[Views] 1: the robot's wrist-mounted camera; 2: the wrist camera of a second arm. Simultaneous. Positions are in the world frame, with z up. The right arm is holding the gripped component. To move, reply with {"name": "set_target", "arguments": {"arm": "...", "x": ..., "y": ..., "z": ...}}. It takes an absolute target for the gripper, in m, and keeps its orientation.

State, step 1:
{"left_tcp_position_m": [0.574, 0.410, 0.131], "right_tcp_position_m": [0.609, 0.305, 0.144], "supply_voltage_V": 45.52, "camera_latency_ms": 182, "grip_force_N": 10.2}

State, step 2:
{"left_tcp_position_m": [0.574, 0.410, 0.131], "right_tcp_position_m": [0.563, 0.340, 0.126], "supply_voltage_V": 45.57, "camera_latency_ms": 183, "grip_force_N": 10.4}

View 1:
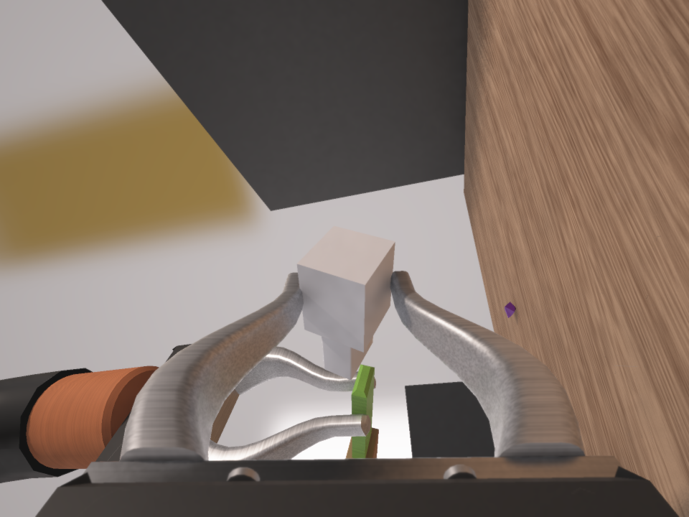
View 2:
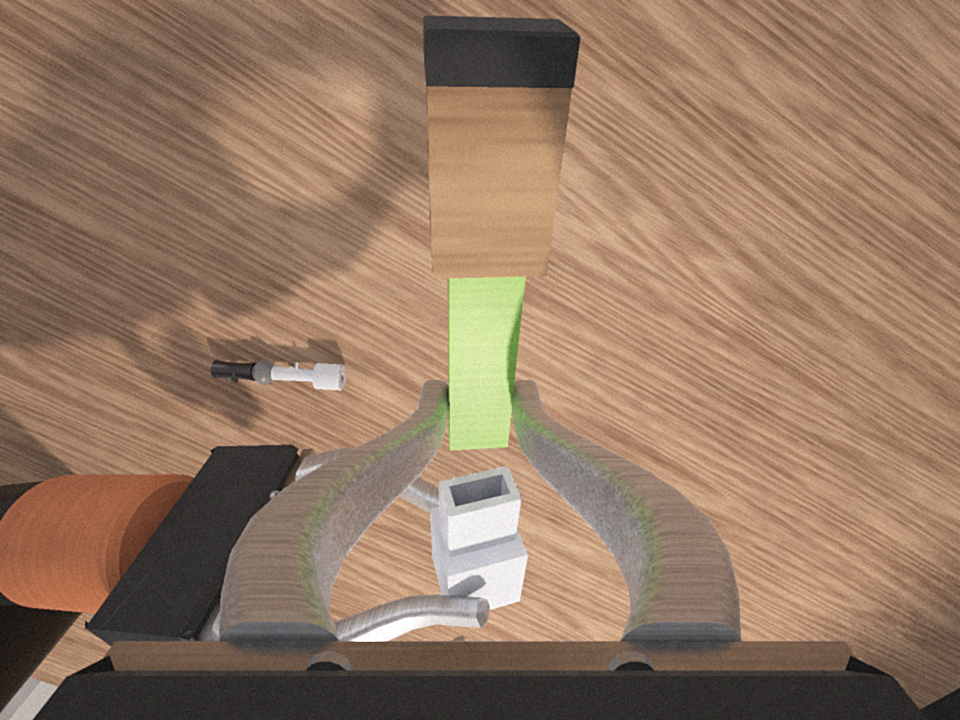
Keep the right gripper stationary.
{"name": "set_target", "arguments": {"arm": "right", "x": 0.563, "y": 0.340, "z": 0.126}}
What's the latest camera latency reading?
183 ms
